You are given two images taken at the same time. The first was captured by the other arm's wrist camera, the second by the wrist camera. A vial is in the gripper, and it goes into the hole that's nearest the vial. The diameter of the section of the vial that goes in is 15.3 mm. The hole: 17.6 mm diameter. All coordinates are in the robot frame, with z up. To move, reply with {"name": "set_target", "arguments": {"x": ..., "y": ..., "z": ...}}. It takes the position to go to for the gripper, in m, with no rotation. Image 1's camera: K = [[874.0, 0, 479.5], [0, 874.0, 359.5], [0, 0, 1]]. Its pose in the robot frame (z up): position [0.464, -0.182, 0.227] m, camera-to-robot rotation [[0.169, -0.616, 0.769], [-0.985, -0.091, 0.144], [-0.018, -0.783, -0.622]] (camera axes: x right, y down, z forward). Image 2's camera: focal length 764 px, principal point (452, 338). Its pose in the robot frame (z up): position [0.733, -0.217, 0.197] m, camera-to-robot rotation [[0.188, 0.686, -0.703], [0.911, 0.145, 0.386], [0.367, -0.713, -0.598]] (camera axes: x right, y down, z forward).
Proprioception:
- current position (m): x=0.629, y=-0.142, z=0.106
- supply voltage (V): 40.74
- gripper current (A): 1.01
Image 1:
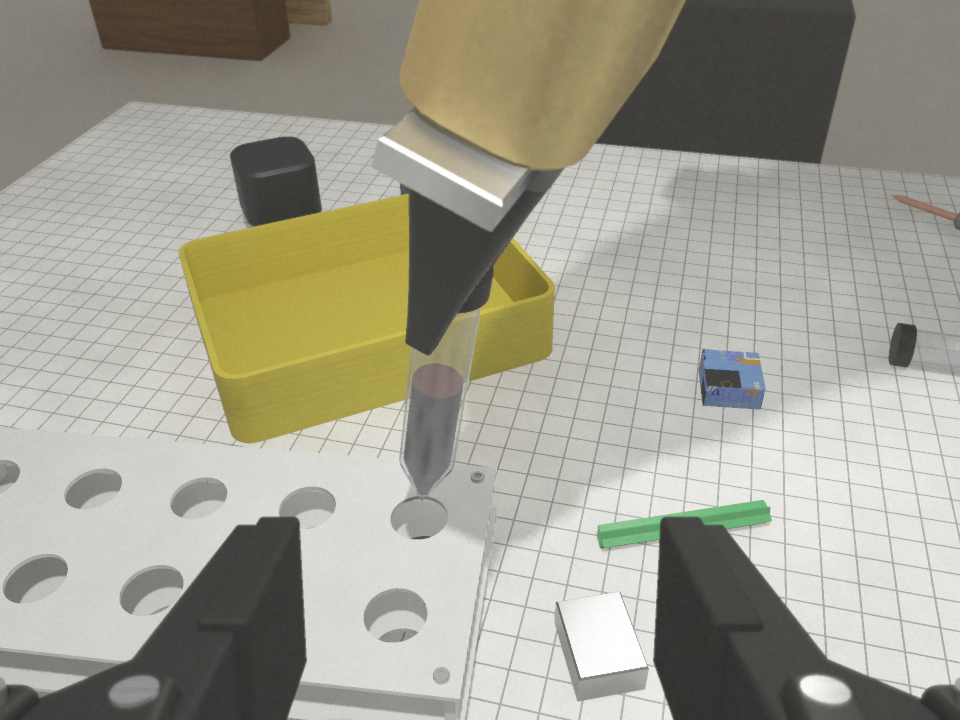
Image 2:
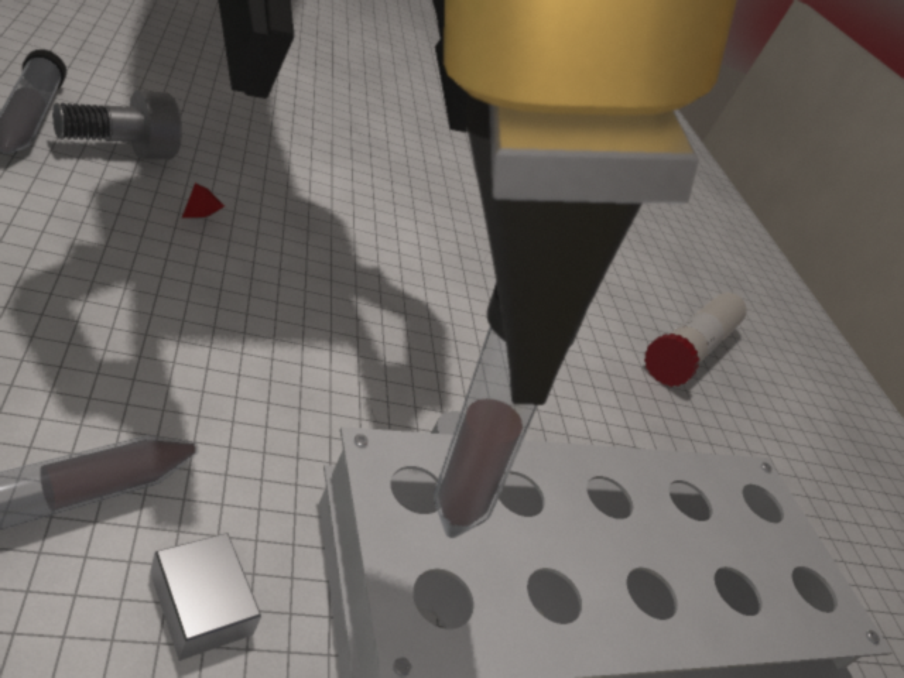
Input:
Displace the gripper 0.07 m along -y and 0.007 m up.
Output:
{"name": "set_target", "arguments": {"x": 0.629, "y": -0.212, "z": 0.113}}

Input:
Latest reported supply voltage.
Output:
40.74 V
